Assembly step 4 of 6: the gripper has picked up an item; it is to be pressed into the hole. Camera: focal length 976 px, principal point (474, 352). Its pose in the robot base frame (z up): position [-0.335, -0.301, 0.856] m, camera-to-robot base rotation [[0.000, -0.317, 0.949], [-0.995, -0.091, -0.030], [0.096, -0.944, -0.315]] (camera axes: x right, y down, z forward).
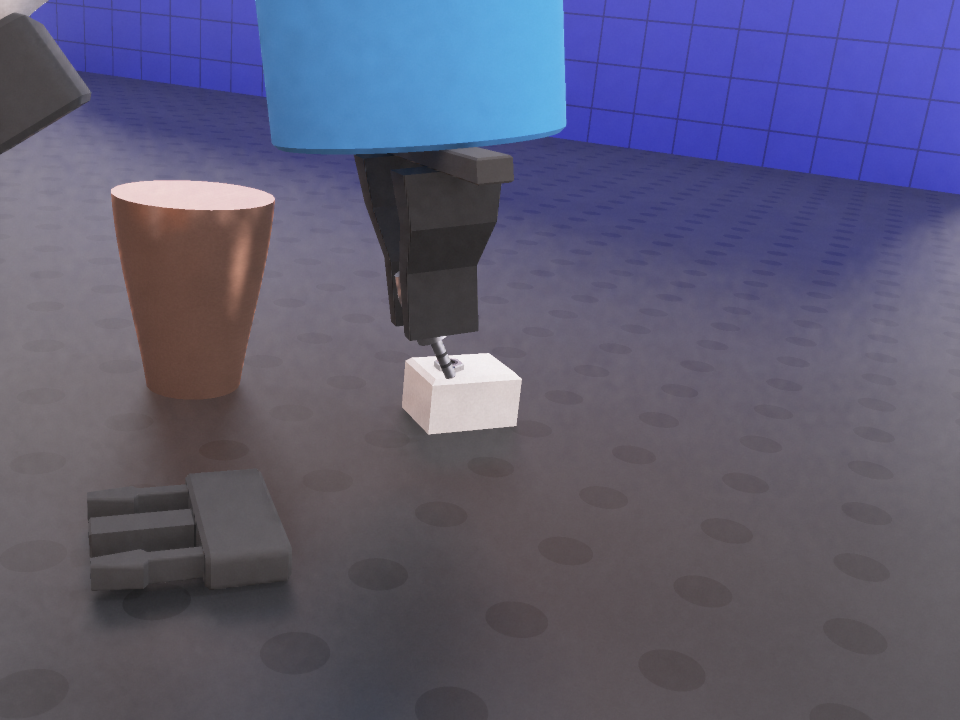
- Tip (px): (451, 377)
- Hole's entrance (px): (449, 361)
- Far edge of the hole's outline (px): (449, 359)
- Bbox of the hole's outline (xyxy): [443, 359, 455, 363]
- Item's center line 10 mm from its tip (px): (438, 348)
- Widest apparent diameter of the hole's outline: 12 px
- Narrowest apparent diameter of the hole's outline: 4 px
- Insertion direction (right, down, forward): [-0.10, 0.94, 0.32]
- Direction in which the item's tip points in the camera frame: [0.36, 0.86, 0.37]
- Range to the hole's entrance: 30.8 cm
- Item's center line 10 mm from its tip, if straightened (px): (454, 345)
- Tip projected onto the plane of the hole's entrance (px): (451, 379)
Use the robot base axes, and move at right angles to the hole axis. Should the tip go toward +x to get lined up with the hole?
Yes
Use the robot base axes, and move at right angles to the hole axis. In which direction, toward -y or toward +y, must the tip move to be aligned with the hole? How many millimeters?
1.0 mm +y
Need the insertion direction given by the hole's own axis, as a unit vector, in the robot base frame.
[0.00, 0.00, -1.00]
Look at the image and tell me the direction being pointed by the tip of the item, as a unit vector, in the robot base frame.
[0.08, -0.45, -0.89]
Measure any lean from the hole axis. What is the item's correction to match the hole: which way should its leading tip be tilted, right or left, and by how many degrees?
Left, 26.5 degrees
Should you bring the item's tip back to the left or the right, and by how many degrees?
The left, 26.5°
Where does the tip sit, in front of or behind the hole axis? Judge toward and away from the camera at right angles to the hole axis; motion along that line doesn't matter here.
In front
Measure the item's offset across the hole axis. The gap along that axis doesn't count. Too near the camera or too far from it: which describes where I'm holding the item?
Too near the camera.
